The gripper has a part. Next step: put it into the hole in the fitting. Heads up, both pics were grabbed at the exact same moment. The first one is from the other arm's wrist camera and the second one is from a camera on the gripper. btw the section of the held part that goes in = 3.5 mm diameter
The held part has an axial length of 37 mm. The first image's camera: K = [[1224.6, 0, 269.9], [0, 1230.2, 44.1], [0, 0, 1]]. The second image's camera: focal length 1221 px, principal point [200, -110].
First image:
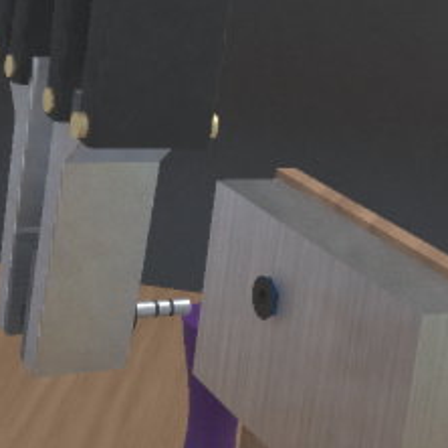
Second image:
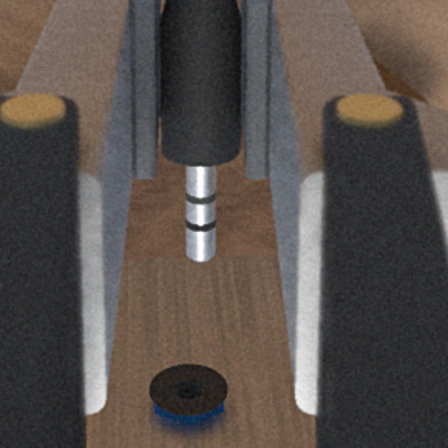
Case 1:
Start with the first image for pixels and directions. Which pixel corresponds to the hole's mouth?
[262, 297]
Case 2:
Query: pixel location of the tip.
[188, 306]
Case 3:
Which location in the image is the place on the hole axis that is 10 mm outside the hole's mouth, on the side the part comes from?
[222, 300]
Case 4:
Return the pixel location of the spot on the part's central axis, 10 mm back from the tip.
[146, 309]
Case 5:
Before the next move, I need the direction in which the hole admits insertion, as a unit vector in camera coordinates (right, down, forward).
[0.87, 0.04, 0.50]
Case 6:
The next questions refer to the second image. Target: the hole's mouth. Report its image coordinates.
[188, 389]
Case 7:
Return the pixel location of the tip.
[200, 256]
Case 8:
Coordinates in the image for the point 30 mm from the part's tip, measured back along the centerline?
[200, 18]
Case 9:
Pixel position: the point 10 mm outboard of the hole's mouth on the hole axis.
[188, 316]
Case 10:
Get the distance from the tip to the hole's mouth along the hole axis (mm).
17 mm
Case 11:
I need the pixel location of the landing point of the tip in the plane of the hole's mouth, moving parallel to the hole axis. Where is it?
[200, 381]
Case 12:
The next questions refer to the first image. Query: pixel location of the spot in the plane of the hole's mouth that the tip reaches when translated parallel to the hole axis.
[258, 300]
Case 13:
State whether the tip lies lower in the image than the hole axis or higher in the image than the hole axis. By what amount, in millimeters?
Lower, 1 mm
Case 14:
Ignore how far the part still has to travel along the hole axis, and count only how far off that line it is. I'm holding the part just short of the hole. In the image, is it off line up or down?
down
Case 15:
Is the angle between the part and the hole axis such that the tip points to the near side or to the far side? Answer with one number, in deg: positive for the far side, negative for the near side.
0
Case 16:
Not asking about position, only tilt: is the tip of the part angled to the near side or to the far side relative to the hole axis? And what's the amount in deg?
0 degrees
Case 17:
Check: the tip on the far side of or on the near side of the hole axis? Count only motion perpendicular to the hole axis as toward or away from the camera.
Far side
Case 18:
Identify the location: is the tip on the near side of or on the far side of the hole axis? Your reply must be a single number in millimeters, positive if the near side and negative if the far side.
-2
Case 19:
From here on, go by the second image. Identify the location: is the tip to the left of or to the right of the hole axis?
Right
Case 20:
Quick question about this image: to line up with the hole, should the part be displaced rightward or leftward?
It should be displaced leftward.
